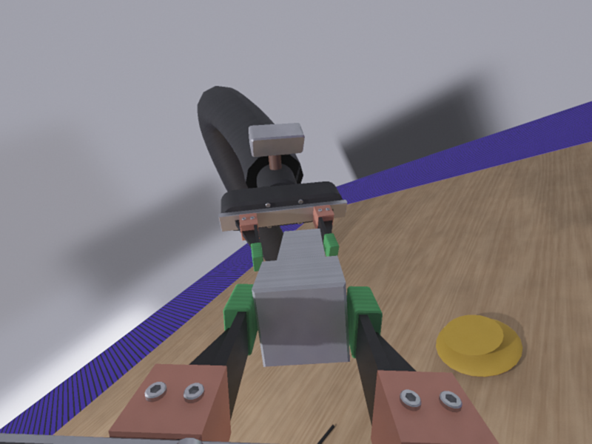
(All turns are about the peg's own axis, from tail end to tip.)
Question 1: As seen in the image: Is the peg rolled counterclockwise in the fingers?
yes
